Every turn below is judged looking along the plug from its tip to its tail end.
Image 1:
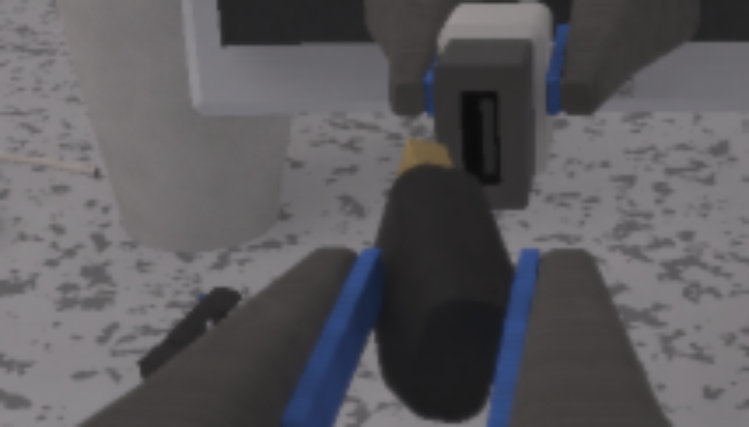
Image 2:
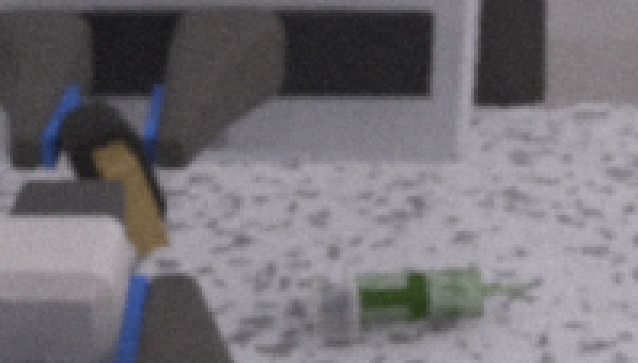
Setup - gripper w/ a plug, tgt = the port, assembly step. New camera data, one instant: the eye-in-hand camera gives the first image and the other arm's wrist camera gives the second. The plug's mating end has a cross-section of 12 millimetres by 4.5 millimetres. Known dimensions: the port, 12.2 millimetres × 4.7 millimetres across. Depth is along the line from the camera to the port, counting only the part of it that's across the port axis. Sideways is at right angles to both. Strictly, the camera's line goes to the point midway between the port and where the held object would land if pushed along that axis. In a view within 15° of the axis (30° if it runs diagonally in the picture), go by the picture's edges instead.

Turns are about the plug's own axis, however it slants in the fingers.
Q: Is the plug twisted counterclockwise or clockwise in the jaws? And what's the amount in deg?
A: Counterclockwise, 20°
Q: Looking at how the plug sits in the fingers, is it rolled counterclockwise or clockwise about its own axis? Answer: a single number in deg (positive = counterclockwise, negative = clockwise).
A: 20
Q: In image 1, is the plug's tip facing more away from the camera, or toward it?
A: Away
